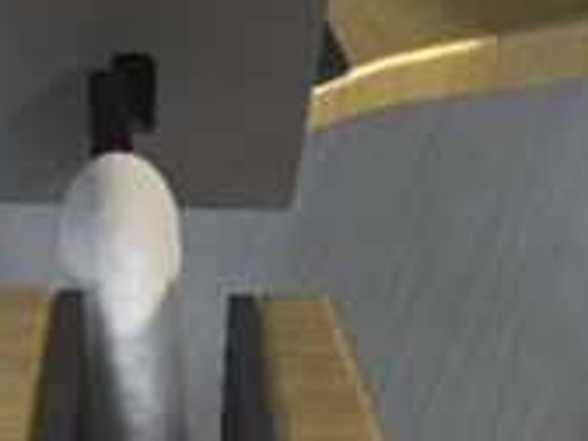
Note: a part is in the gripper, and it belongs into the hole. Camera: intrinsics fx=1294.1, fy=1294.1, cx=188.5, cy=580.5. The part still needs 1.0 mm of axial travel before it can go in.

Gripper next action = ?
Tilt the part's tail end 6° to the left, pivoting on its tip. Move the part 1.7 mm to the right. Then slide it straight in.

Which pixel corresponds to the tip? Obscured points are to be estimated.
(107,107)

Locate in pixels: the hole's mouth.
(132,96)

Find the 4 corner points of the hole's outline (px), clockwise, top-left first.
(109,53), (155,54), (154,135), (112,134)

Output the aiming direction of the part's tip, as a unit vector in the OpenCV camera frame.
[-0.09, -0.94, 0.33]

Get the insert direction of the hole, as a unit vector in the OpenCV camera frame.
[0.01, -0.94, 0.34]

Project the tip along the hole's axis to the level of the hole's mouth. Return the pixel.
(108,95)

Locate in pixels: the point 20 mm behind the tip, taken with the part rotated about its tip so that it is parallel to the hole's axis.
(98,364)
